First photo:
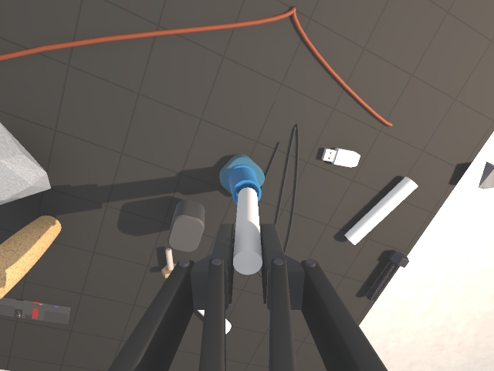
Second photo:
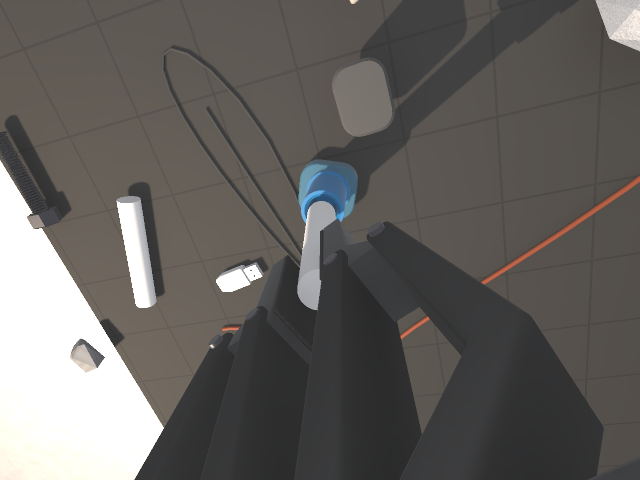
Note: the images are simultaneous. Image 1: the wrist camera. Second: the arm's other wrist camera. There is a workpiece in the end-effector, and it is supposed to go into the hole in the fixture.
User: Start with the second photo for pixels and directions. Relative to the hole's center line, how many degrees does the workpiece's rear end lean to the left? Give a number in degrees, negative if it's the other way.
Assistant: -4
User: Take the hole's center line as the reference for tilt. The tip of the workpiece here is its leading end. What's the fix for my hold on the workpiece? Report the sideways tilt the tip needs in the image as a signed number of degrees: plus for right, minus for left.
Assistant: 4°
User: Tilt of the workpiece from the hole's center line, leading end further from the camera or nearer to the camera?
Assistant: Further
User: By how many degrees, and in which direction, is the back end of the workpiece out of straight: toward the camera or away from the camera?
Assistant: 6°, toward the camera
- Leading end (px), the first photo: [247, 196]
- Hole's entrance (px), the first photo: [246, 193]
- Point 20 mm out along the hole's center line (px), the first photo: [249, 203]
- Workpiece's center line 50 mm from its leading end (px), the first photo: [247, 225]
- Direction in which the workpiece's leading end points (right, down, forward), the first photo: [0.00, -0.38, 0.93]
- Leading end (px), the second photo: [321, 214]
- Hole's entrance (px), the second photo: [322, 211]
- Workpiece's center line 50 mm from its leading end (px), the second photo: [321, 245]
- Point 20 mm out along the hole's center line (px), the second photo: [318, 224]
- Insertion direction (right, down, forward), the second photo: [0.11, -0.44, 0.89]
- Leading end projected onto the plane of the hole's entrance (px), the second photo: [322, 211]
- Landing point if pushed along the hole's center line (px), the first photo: [246, 193]
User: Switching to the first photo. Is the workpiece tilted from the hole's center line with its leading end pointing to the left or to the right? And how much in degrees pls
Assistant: Right, 7°
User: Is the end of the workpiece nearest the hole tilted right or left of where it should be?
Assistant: right
